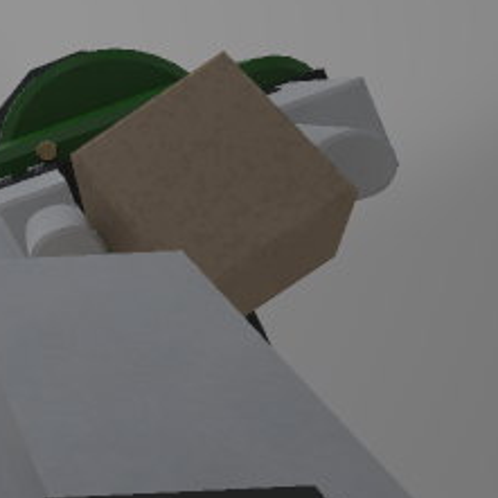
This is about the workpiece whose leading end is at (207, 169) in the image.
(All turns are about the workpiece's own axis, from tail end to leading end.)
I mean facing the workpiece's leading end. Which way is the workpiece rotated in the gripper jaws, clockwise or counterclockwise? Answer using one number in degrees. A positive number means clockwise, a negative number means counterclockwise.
-16
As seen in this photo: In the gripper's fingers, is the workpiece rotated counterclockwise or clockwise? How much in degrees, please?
Counterclockwise, 16°
